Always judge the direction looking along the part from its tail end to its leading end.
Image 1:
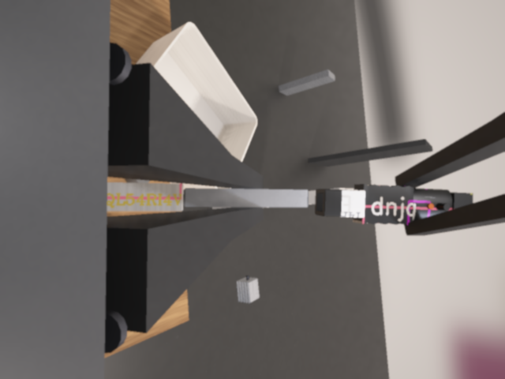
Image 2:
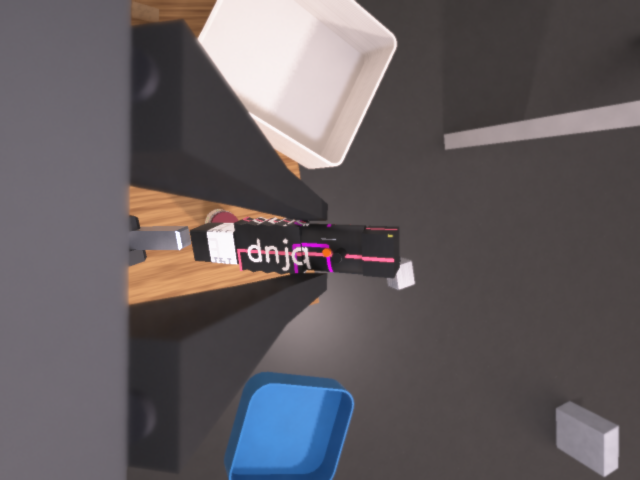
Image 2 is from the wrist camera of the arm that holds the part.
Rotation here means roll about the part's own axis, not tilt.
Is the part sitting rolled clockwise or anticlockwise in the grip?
anticlockwise
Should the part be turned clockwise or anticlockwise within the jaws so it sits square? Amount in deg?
18° clockwise
